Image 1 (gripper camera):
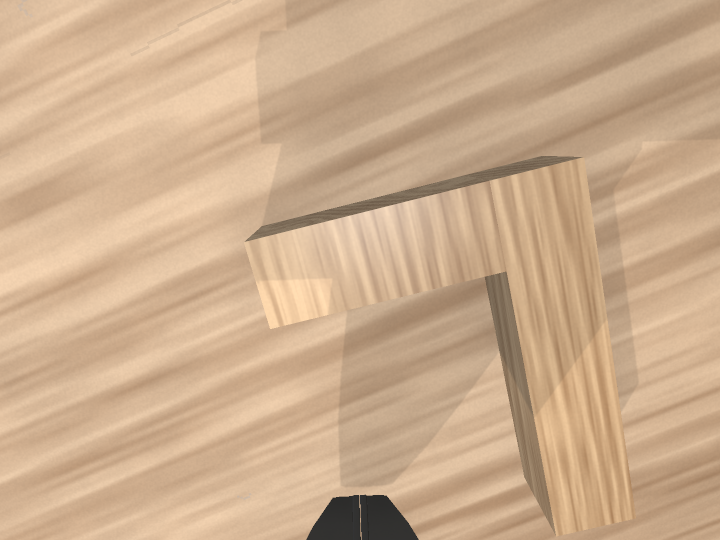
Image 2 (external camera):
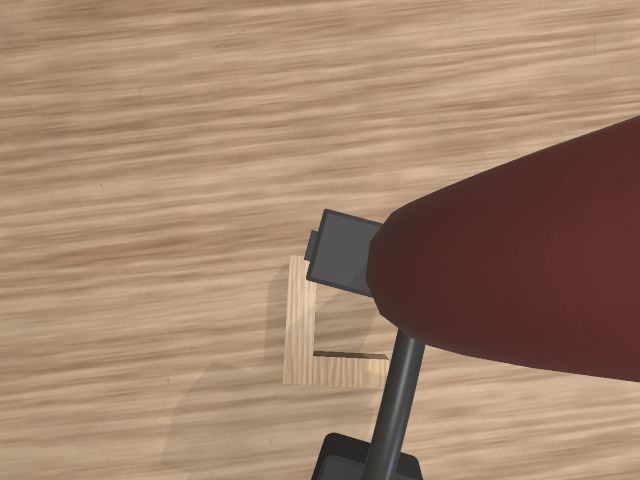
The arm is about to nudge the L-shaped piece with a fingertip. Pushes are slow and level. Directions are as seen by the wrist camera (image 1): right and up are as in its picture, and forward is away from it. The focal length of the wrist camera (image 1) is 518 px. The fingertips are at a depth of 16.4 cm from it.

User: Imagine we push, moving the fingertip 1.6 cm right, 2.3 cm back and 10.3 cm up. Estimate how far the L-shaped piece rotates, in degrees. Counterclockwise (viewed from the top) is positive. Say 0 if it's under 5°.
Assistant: -23
